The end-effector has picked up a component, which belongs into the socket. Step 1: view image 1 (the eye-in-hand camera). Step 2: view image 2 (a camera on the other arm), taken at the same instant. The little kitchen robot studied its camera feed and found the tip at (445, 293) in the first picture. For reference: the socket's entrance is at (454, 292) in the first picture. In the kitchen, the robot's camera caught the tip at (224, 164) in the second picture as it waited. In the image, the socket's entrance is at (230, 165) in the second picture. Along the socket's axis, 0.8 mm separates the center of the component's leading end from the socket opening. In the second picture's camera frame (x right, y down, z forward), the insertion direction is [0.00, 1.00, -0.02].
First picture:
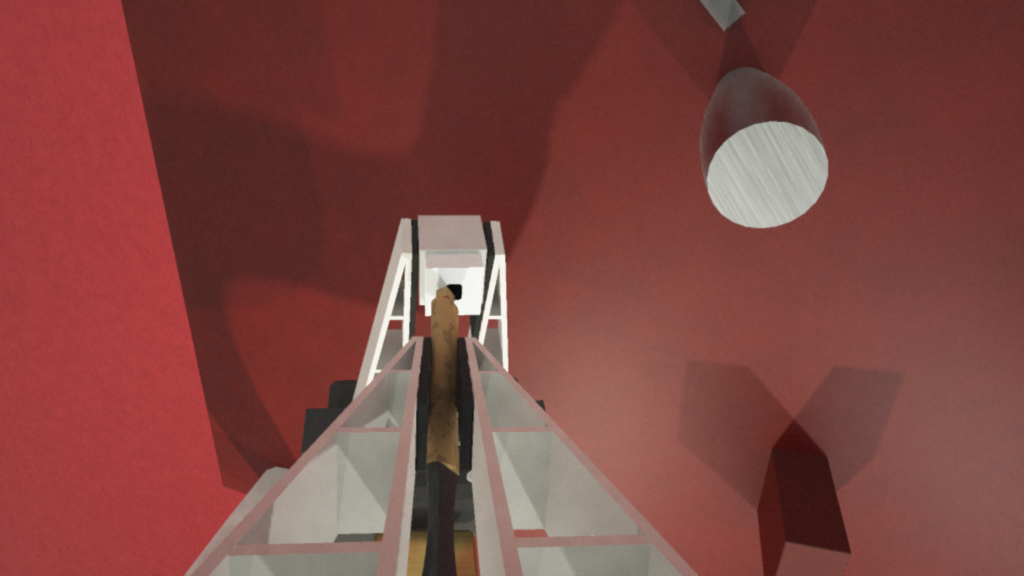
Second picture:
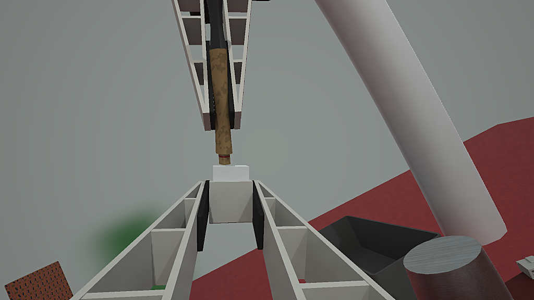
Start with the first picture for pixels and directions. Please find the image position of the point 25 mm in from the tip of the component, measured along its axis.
(443, 371)
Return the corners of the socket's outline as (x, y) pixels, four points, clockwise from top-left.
(446, 284), (462, 284), (461, 299), (445, 300)
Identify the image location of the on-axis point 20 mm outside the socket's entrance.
(460, 343)
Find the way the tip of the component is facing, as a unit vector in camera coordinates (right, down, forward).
[-0.06, -0.76, 0.65]
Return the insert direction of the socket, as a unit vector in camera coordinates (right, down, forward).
[-0.15, -0.63, 0.76]
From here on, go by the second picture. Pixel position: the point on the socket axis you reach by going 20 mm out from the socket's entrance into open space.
(230, 122)
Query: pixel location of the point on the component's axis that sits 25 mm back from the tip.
(221, 108)
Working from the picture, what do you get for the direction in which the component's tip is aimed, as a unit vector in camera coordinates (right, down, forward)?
[0.04, 0.99, 0.17]
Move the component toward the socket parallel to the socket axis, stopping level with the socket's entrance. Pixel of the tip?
(224, 165)
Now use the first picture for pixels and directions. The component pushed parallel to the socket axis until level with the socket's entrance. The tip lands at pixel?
(445, 291)
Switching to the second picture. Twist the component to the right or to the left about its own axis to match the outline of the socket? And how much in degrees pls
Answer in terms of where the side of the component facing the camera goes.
30° left
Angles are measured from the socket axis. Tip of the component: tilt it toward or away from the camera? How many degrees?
Toward, 10°
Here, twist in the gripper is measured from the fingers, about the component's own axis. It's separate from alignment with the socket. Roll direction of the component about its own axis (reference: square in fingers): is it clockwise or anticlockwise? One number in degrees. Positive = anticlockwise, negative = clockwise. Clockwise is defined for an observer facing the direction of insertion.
30
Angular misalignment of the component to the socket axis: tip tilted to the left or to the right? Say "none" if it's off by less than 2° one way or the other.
right
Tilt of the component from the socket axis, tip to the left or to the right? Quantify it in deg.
4° right
